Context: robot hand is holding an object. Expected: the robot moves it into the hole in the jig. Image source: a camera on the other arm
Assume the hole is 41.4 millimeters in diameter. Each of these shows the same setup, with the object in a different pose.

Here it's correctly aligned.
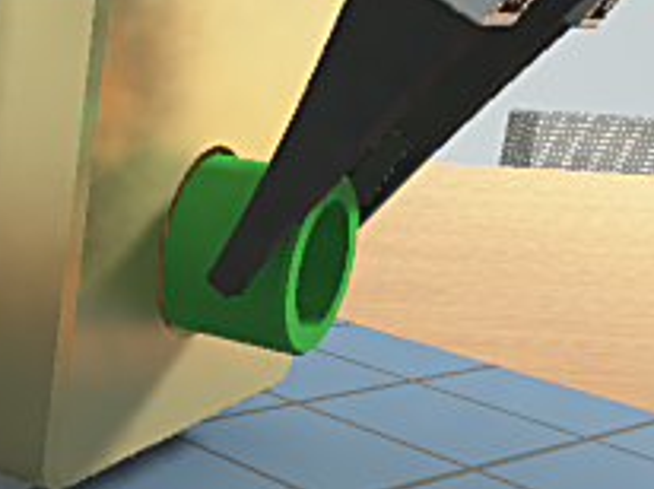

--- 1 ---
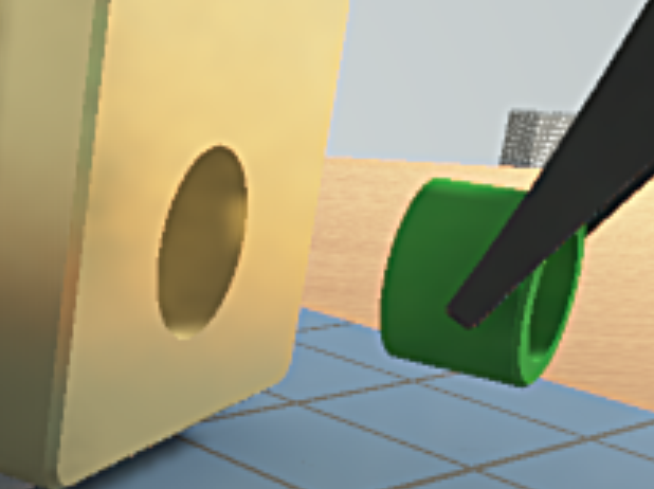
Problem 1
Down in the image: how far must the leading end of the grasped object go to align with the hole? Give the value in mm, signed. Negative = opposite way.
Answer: 3.0
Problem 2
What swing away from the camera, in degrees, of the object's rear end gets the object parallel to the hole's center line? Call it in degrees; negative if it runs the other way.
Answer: 2
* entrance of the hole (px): [204, 243]

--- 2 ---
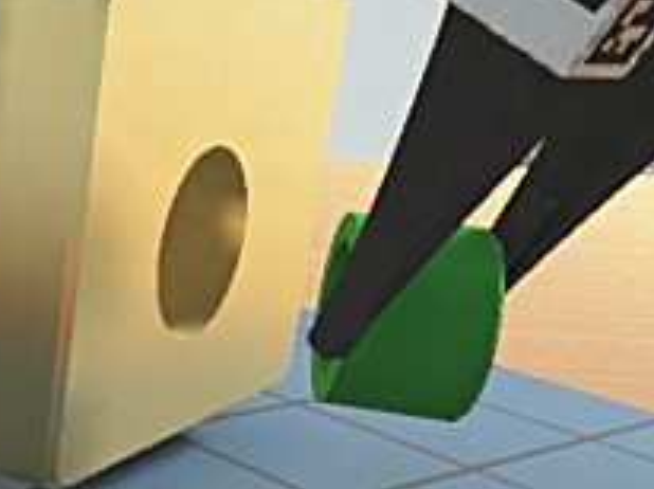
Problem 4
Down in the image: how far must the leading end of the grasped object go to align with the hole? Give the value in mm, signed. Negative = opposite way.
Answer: -7.5
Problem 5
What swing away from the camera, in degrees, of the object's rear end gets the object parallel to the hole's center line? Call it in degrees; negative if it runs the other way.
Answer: -28
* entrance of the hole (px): [204, 243]

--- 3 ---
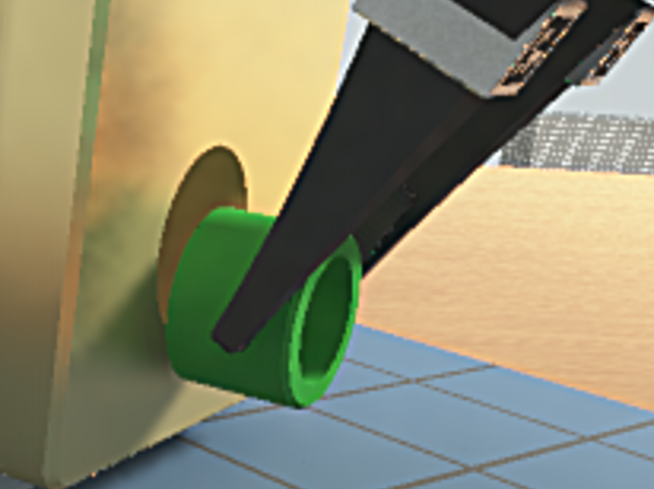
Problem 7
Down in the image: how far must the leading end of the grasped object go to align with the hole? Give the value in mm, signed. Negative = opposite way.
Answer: -10.5
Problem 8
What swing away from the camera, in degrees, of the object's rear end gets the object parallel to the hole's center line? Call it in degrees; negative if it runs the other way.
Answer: 0
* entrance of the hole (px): [204, 243]

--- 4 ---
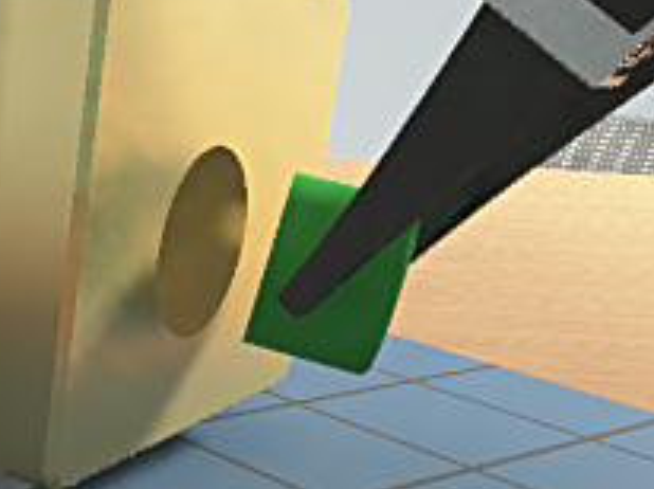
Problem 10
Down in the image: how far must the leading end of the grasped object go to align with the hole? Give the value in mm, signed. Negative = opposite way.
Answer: -0.4
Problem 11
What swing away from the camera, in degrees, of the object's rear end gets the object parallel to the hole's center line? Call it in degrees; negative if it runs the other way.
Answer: -21
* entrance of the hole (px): [204, 243]
